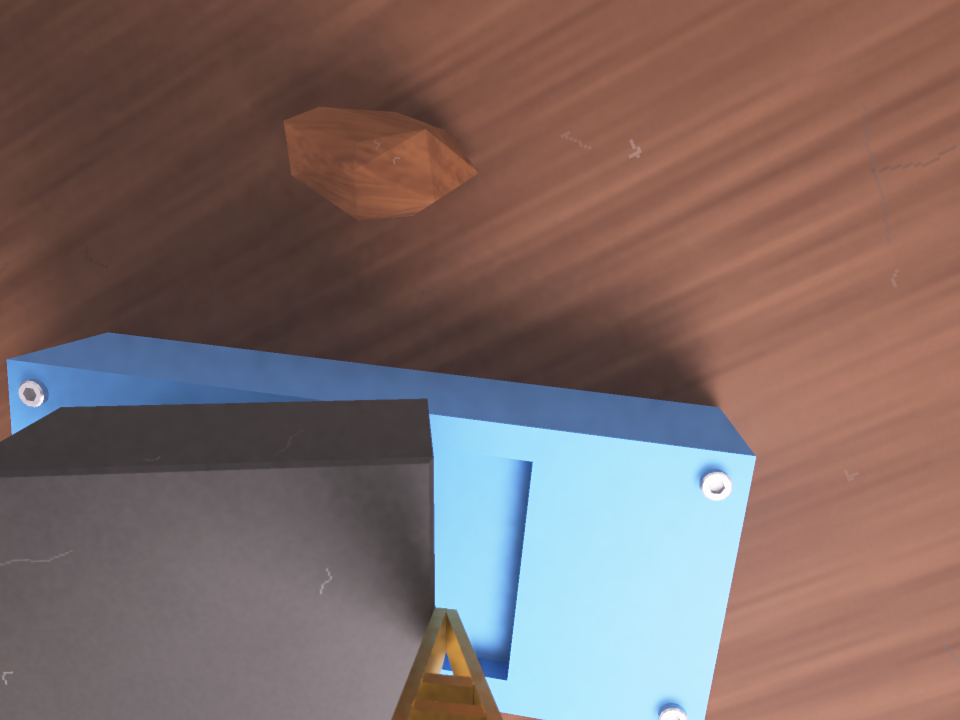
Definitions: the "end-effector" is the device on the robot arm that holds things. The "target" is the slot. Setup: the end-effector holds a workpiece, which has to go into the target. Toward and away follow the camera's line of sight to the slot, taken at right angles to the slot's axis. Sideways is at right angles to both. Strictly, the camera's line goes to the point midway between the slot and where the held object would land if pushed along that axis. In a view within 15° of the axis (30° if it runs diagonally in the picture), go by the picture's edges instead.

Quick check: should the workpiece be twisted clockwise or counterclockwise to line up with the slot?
clockwise

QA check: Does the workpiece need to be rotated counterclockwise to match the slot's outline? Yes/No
No

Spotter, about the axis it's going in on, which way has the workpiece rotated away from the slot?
Counterclockwise

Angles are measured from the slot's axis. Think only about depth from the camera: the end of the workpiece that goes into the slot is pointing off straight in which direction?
Away from the camera

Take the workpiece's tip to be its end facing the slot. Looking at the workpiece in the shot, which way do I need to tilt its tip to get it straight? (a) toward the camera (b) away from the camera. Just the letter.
a

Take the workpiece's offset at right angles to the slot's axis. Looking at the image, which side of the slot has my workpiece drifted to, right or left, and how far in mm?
Left, 16.9 mm

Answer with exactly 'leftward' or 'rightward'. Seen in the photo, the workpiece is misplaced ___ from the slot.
leftward

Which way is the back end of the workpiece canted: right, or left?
It's canted right.

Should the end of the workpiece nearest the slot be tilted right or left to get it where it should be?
right

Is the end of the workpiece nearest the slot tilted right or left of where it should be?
left
